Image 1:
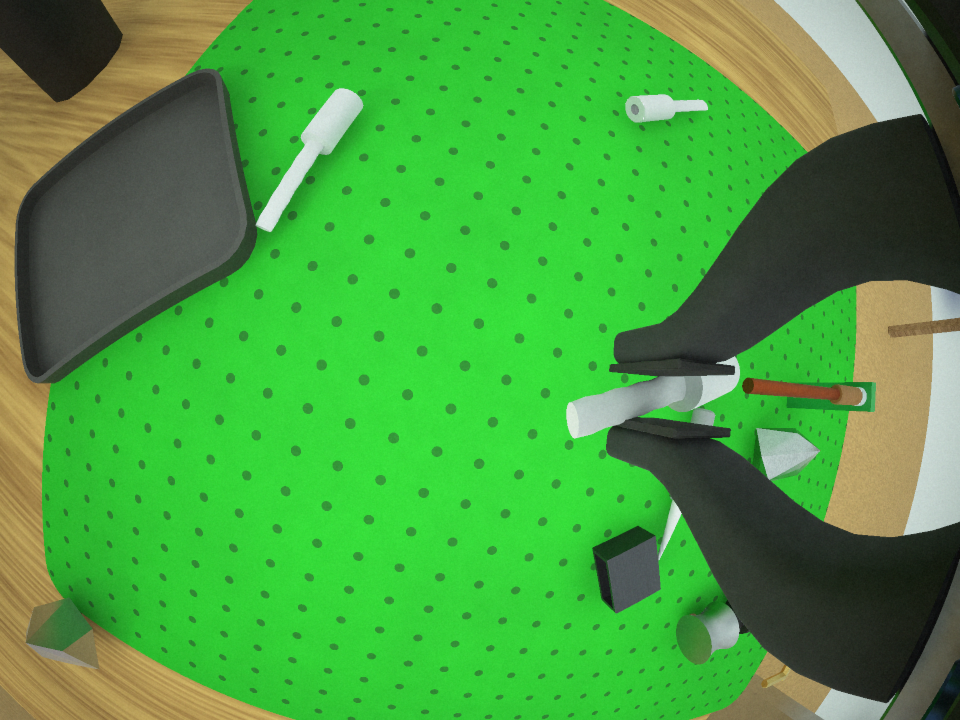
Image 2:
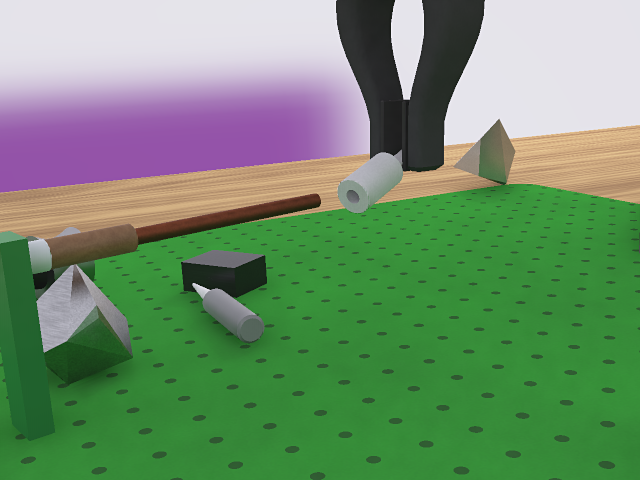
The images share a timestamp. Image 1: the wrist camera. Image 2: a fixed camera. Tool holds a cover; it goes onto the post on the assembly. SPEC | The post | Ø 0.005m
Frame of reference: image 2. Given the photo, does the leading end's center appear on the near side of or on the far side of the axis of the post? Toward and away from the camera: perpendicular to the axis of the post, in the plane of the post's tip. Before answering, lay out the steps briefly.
Image 2: leading end at (352, 196), post at (316, 200)
Image 1: leading end at (720, 370), post at (747, 385)
Let g be the gap along the axis, d the offset away from image 2's camera, and s the offset downward in image 2
s ≈ 1.3 mm
In image 2 it looks 12.9 mm out along the axis: 0.8 g - 0.6 d = 12.9
In image 1 it looks -3.5 mm across the axis (down is positive): 0.99 d - 0.17 s = -3.5
Solving: g = 13.6 mm, d = -3.3 mm
Answer: Near side
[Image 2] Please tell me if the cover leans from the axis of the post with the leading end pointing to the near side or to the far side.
Near side
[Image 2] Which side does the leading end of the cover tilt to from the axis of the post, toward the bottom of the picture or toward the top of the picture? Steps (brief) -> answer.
Leading end at (352, 196)
30 mm back along its center line: (395, 162)
If it were straight, that would be at (412, 184)
The difference has a component of 25.0 px toward the top of the picture
At about 2.65 px/mm, that's 25.0 / 2.65 = 9.4 mm
Its tail end leans asin(9.4 / 30) = 18° that way, so its leading end points toward the bottom of the picture
Answer: Down
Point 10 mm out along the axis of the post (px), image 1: (728, 383)
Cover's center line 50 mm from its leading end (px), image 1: (611, 408)
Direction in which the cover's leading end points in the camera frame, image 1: [0.88, -0.13, 0.45]
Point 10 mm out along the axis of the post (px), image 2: (338, 195)
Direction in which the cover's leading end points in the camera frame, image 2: [-0.57, 0.47, -0.68]
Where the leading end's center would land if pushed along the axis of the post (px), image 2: (322, 202)
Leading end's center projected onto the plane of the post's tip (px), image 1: (747, 374)
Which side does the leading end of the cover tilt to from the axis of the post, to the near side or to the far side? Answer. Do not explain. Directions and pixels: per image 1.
Far side
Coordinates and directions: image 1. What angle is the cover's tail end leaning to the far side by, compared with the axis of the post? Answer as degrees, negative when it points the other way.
-17
